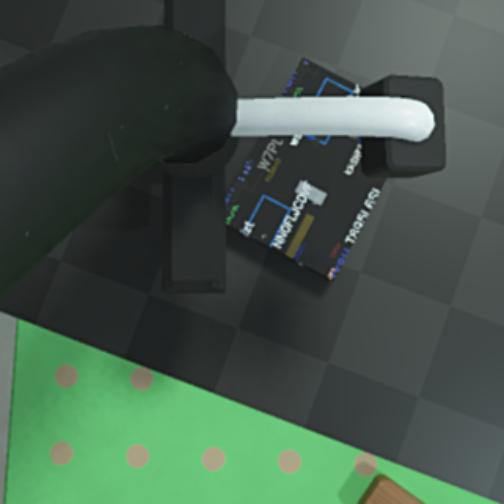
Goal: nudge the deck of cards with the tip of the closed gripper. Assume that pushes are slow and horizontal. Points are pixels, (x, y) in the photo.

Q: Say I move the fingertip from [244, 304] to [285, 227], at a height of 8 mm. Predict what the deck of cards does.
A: It slides along with almost no turn.
